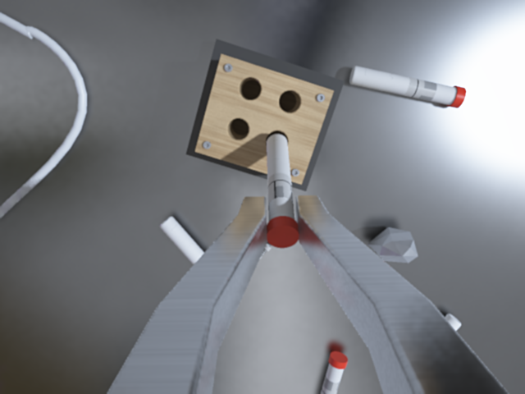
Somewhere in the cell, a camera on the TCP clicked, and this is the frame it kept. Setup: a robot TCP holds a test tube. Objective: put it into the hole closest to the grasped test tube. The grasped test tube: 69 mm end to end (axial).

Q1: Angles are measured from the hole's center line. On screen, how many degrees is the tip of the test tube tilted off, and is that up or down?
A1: 27°, up
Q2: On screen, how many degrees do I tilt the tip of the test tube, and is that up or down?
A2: 27°, down
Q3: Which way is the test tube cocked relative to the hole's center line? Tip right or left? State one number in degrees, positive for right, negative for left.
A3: -1
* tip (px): (276, 142)
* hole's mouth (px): (277, 141)
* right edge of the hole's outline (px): (287, 141)
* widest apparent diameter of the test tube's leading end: 19 px
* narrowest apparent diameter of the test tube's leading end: 16 px
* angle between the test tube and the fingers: 19°
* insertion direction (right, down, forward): [0.01, -0.25, 0.97]
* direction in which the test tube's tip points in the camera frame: [0.00, -0.66, 0.75]
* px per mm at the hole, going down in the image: 1.9
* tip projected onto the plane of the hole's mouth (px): (276, 141)
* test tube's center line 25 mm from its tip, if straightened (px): (278, 147)
